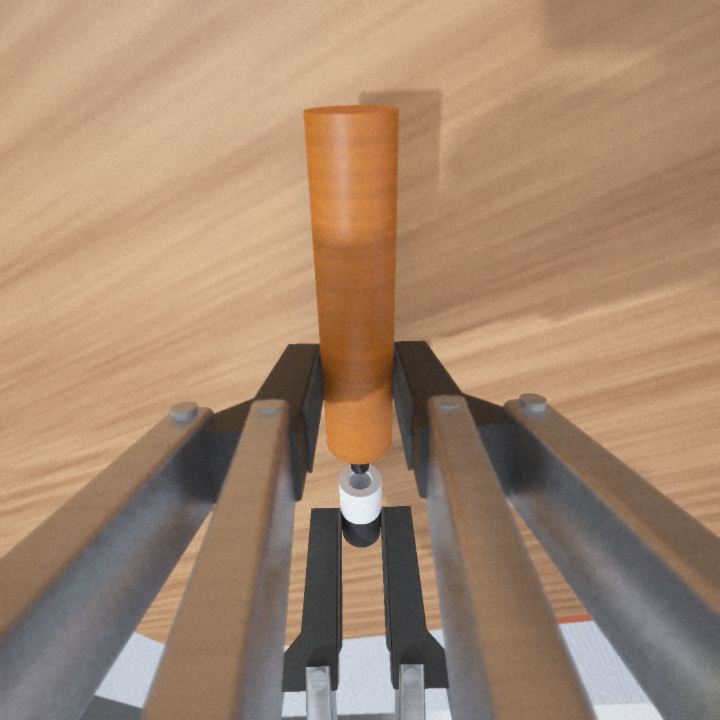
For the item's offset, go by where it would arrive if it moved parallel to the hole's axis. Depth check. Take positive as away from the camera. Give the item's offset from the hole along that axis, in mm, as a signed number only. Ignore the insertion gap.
+1

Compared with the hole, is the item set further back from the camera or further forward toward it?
Further back
